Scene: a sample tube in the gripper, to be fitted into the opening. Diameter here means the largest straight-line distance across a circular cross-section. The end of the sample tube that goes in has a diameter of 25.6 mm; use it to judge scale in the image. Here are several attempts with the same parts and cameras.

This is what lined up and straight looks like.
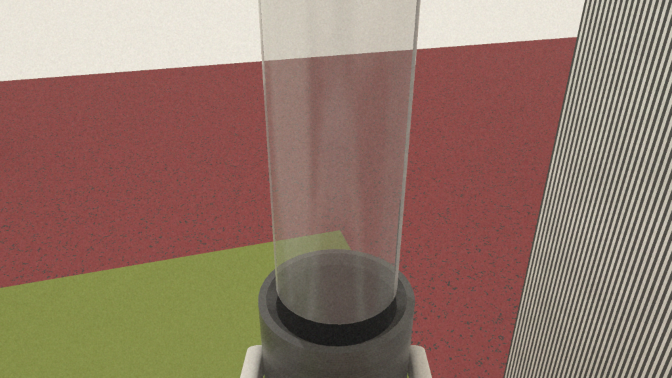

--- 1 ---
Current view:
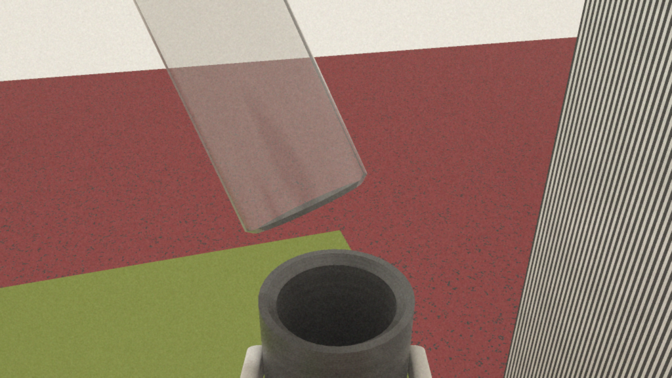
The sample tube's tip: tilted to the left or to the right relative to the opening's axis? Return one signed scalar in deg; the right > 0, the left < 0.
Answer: 25
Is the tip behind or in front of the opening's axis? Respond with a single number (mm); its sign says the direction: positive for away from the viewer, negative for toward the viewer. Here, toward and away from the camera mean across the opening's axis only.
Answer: -1
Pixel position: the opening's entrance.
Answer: (336, 294)
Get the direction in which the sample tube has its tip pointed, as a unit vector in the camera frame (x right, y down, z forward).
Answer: [0.42, 0.90, 0.08]

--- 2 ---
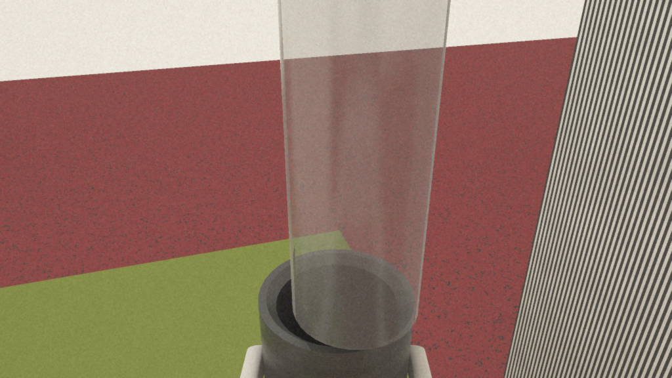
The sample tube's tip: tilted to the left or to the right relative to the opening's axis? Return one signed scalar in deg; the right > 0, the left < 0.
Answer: 0
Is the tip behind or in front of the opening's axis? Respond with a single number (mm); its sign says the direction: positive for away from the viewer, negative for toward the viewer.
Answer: -5
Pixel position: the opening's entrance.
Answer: (336, 294)
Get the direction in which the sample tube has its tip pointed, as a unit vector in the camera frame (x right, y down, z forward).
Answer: [0.00, 0.88, 0.47]
